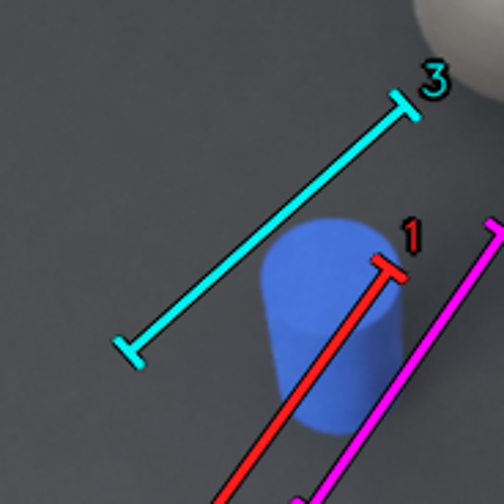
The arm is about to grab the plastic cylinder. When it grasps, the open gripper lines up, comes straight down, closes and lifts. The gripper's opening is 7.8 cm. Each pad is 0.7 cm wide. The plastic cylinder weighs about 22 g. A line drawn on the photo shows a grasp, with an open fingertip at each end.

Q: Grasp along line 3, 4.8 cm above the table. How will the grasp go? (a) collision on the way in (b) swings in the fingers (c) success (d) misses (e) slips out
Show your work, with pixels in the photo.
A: Open fingertips: (129, 352) and (405, 105)
Way in: clear.
Between the pads: nothing. They close 0.7 cm short of it.
Answer: d
